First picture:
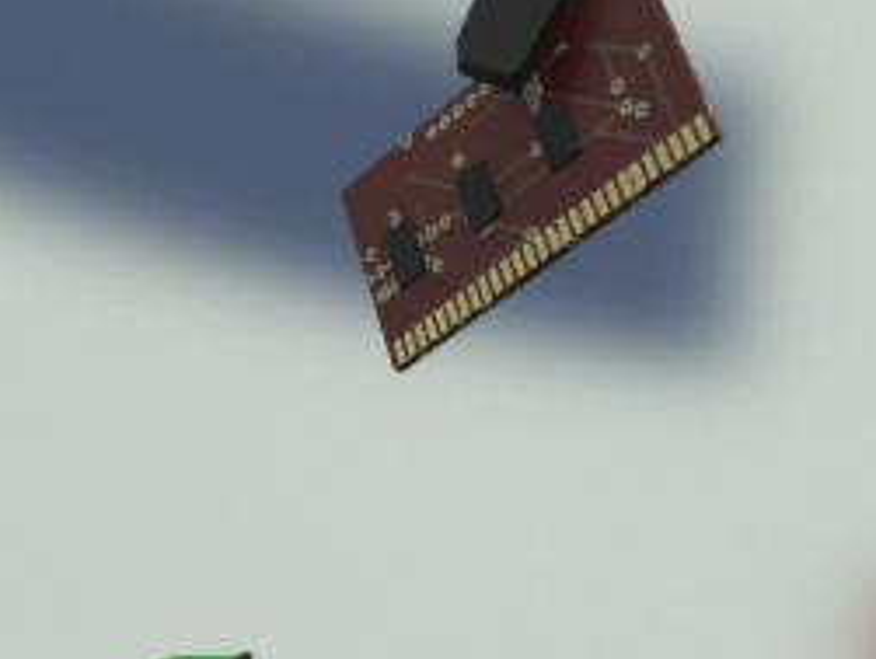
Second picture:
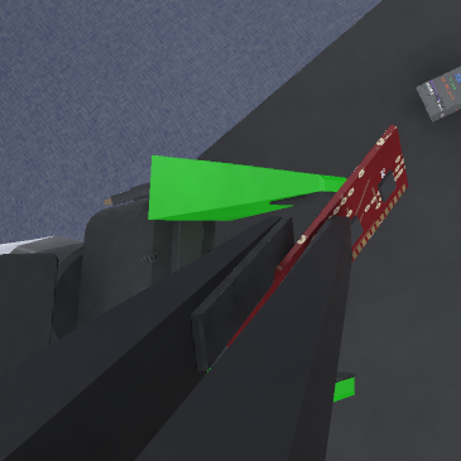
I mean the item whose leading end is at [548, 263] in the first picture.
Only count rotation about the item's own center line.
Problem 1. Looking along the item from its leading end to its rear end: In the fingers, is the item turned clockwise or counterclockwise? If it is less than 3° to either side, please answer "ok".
Counterclockwise
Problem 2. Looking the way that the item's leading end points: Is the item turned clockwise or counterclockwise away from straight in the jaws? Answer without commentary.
Clockwise
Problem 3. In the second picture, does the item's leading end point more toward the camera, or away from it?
Away
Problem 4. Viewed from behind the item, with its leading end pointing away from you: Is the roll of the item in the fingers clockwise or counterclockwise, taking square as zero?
Clockwise
